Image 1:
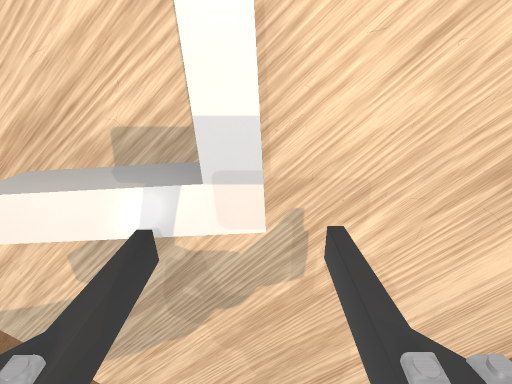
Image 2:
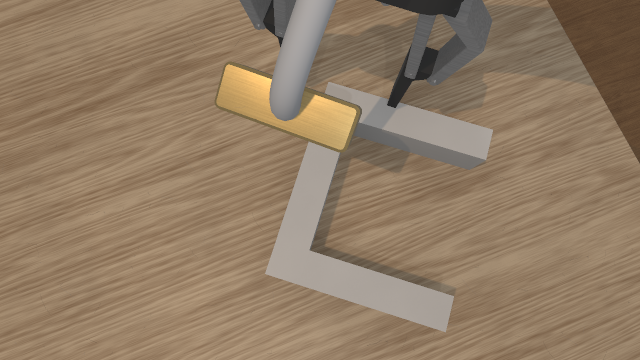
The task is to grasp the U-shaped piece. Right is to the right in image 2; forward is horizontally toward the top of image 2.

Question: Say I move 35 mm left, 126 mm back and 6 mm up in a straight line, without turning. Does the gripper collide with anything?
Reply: No
